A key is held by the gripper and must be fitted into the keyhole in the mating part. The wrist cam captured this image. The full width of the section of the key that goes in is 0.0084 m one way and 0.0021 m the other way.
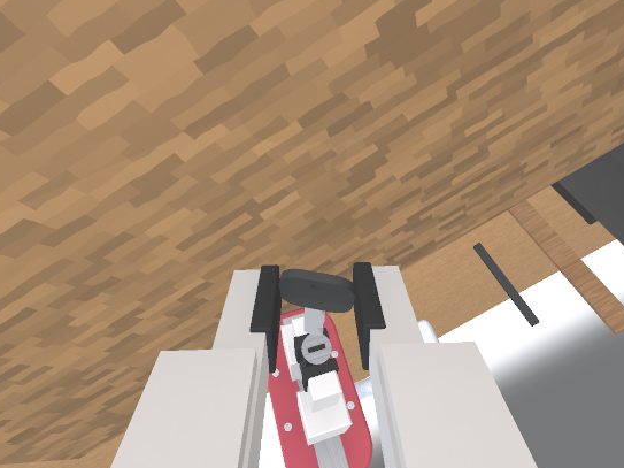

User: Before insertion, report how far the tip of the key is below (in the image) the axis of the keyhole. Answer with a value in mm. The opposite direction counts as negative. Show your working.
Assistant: Leading end at (314, 332), keyhole at (316, 348)
Gap along the axis ≈ 22.0 mm
Pushed straight in, it lands at (313, 346)
Its miss has a component of 1.9 px toward the top of the picture
Scale that way ≈ 2.17 px/mm
Offset = 1.9 / 2.17 = 0.9 mm
=> -0.9
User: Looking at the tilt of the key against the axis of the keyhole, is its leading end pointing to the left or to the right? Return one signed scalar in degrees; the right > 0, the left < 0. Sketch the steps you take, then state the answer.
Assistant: Leading end at (314, 332)
50 mm back along its center line: (317, 288)
If it were straight, that would be at (317, 288)
The difference has a component of 0.0 px to the right
At about 2.95 px/mm, that's 0.0 / 2.95 = 0.0 mm
Its back end leans asin(0.0 / 50) = 0° that way
=> 0
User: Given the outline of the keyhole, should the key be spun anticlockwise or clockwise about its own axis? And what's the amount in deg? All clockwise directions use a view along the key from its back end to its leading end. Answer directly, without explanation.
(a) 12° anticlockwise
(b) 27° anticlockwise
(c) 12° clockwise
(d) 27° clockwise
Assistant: b
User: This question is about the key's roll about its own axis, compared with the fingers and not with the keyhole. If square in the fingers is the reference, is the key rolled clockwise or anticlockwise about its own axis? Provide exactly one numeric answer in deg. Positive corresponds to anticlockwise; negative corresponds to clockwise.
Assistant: -12
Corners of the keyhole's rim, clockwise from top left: (307, 348), (324, 343), (325, 348), (308, 353)
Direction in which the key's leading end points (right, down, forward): [-0.03, 0.59, 0.81]
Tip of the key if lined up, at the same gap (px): (317, 334)
